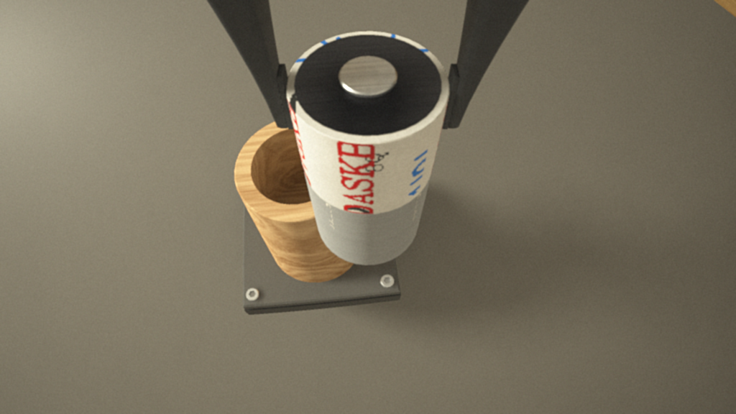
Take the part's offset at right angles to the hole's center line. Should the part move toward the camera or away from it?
away
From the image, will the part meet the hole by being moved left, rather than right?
Yes
